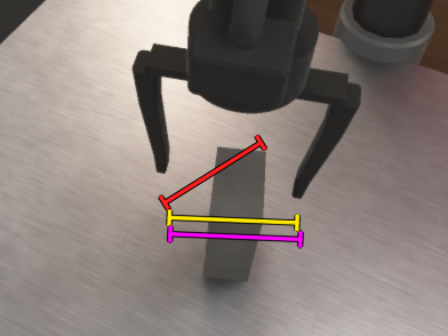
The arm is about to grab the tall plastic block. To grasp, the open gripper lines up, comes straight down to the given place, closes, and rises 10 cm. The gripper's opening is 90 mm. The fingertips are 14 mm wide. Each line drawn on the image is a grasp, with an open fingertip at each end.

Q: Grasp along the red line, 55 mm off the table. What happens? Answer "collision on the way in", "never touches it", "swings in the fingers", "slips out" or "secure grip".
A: slips out
